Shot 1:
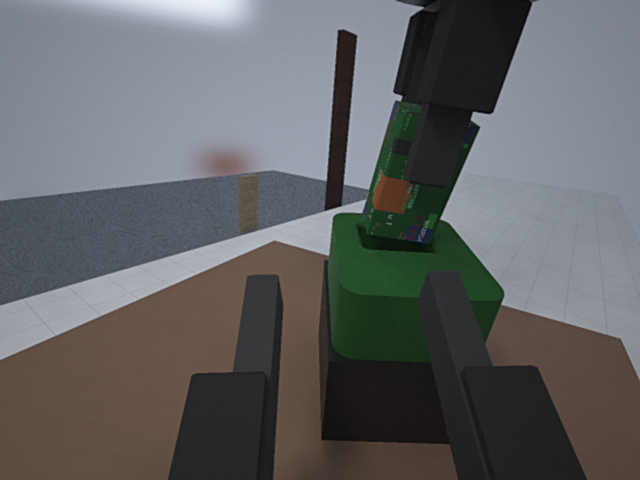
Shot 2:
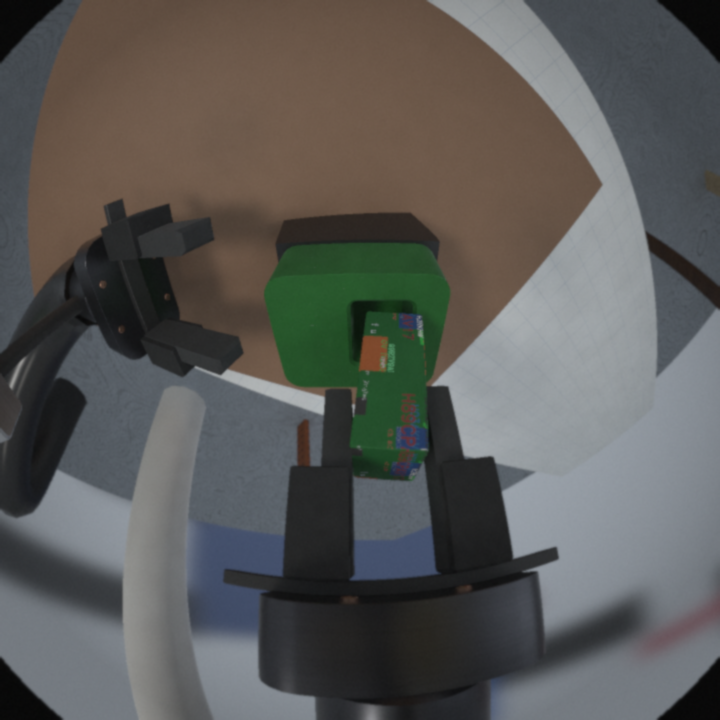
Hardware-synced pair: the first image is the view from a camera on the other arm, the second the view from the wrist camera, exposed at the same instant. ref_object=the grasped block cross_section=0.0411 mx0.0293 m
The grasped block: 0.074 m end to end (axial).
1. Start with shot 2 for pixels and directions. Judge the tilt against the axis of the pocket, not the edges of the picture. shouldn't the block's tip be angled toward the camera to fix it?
no
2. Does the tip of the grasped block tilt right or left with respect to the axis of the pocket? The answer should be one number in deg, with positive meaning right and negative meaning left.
6.3
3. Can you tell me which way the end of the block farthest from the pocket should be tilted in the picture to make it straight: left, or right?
Right
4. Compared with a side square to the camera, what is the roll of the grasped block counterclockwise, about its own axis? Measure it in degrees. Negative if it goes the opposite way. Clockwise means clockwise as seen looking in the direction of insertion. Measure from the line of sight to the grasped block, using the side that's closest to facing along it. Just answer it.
-2.2
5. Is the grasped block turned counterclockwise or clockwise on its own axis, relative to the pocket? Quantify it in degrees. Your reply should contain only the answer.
0.0 degrees
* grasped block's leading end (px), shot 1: (394, 227)
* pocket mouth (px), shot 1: (396, 236)
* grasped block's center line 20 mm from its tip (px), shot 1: (404, 200)
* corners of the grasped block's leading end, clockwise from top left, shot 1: (362, 212), (418, 221), (429, 244), (367, 234)
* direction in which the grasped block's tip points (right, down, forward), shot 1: [-0.18, 0.82, 0.54]
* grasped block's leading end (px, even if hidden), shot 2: (392, 339)
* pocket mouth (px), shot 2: (381, 336)
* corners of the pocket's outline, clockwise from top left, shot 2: (350, 302), (414, 302), (406, 364), (352, 364)
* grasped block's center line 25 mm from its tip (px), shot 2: (390, 375)
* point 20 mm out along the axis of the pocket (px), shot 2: (382, 360)
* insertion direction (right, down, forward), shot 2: [0.00, -0.69, 0.72]
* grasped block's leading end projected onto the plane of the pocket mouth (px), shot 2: (391, 335)
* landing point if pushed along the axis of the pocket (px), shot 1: (393, 232)
